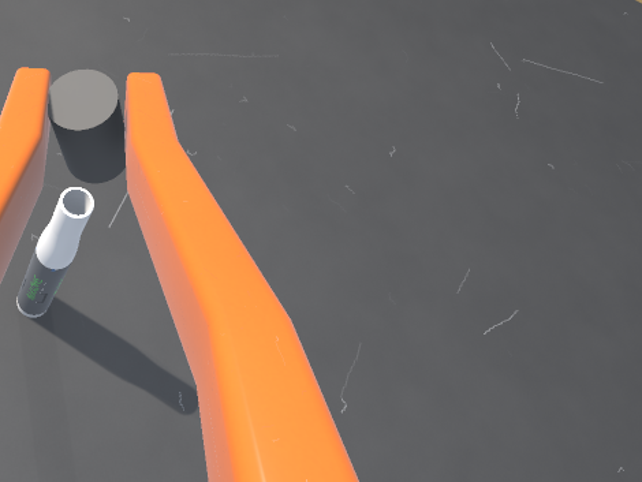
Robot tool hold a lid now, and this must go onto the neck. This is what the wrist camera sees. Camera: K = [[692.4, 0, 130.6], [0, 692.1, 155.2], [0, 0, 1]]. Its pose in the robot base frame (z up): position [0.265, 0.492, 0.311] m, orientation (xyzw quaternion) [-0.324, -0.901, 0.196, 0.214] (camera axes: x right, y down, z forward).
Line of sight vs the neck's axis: 28°
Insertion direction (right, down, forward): [-0.26, 0.49, 0.83]
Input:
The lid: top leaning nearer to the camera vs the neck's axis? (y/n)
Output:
Yes
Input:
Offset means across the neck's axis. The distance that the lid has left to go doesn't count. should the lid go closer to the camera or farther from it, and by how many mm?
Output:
farther from the camera, 8 mm
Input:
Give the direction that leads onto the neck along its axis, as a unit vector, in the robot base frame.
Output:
[0.00, 0.00, -1.00]
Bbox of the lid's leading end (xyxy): [65, 128, 129, 184]
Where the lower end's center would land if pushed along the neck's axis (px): (68, 222)
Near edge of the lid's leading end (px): (86, 183)
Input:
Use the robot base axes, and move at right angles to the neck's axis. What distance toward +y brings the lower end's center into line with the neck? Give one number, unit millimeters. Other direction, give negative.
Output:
-4
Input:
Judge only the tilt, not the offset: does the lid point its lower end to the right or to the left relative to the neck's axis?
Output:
Right
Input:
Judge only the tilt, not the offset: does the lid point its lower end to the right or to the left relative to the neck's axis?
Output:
Right
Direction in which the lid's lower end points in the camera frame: [0.10, 0.50, 0.86]
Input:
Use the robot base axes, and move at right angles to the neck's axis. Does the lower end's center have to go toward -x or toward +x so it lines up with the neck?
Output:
-x
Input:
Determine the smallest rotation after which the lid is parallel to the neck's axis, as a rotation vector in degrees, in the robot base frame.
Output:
[-14, -15, 0]
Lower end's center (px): (97, 155)
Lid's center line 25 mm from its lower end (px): (83, 104)
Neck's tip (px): (77, 202)
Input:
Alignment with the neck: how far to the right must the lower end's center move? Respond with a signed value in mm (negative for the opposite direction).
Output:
0
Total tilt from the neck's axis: 21°
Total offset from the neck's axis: 8 mm
